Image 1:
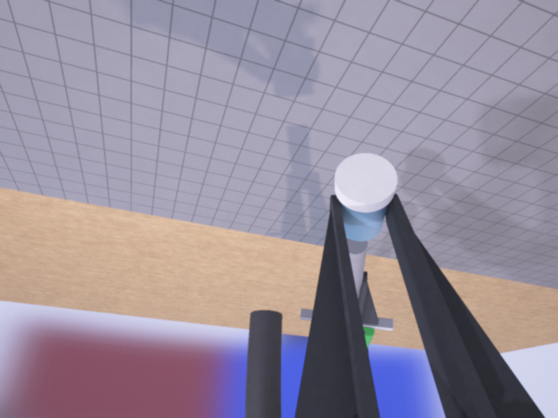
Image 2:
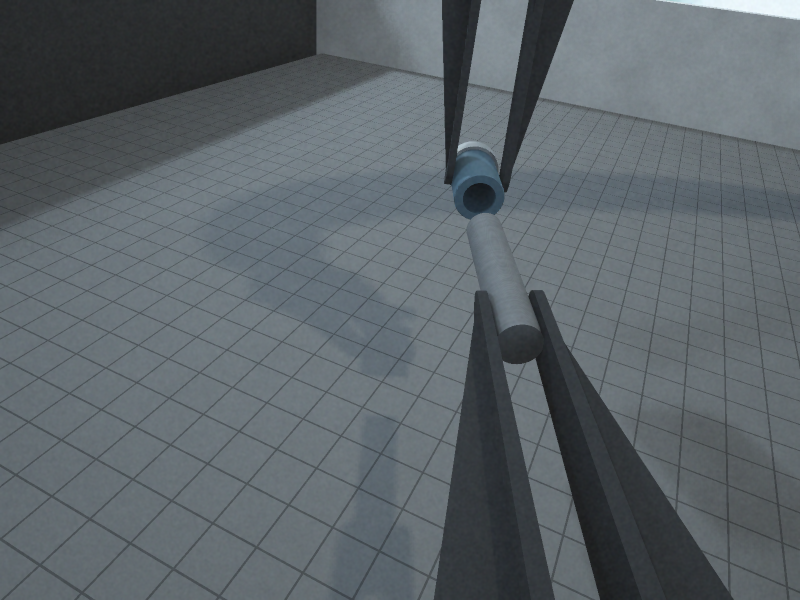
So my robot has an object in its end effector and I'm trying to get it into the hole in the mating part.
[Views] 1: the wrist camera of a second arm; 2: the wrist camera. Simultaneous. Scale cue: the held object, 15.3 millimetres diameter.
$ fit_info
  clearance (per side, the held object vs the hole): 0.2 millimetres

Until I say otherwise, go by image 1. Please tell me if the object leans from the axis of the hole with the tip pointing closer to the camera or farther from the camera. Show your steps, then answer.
Tip at (354, 242)
30 mm back along its center line: (352, 263)
If it were straight, that would be at (352, 261)
The difference has a component of 1.7 px closer to the camera
At about 1.4 px/mm, that's 1.7 / 1.4 = 1.2 mm
Its back end leans asin(1.2 / 30) = 2° that way, so its tip points farther from the camera
Final answer: Farther
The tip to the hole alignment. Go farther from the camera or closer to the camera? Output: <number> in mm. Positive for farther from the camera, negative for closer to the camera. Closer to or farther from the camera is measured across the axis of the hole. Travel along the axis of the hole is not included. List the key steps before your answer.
Image 1: tip at (354, 242), hole at (359, 221)
Image 2: tip at (484, 229), hole at (479, 198)
Let g be the gap along the axis, d the offset away from image 1's camera, and s the offset to the right in image 1
s ≈ -1.0 mm
In image 1 it looks 13.0 mm out along the axis: 0.48 g - 0.88 d = 13.0
In image 2 it looks 13.3 mm out along the axis: 0.43 g + 0.88 d + 0.18 s = 13.3
Solving: g = 29.1 mm, d = 1.1 mm
Final answer: -1.1
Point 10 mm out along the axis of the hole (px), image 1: (358, 229)
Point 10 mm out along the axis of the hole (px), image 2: (481, 207)
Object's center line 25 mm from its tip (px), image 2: (492, 256)
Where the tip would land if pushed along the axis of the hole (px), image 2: (477, 200)
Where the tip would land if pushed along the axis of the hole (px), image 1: (357, 219)
